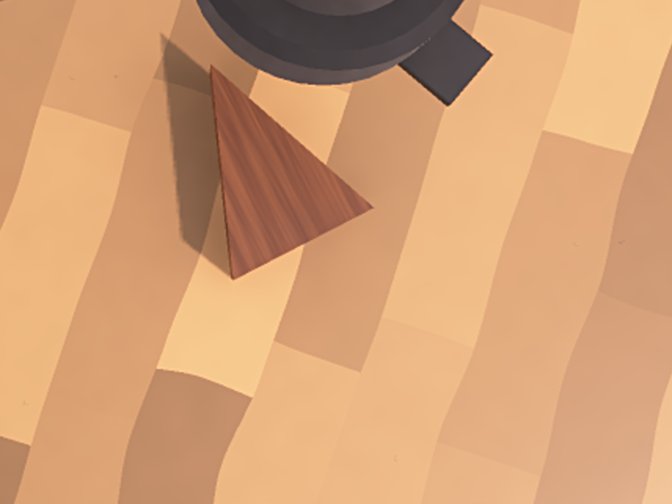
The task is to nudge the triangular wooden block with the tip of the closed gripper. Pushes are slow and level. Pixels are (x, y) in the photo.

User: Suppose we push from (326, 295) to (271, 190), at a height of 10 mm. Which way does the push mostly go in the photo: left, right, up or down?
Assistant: up

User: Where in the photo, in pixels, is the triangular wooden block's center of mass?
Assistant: (270, 185)

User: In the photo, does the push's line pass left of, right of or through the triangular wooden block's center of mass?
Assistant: Through it

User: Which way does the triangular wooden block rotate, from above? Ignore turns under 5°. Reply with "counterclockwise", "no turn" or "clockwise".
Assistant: no turn
